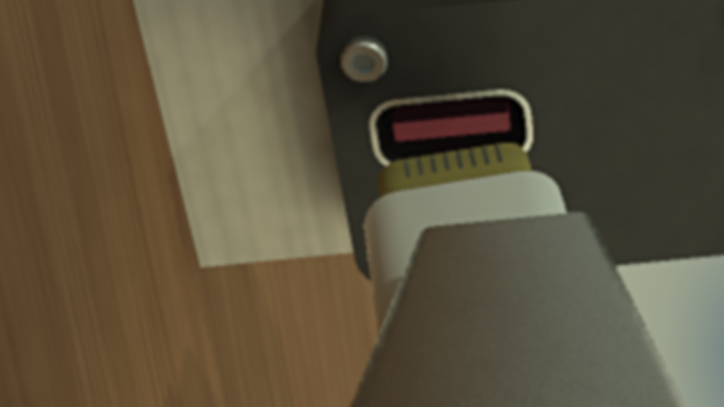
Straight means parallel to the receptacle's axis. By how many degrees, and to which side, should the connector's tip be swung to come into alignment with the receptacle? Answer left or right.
7 degrees, right
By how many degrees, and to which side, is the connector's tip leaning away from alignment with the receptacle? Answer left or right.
7 degrees, left
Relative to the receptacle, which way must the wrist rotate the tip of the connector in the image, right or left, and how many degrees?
Right, 7 degrees
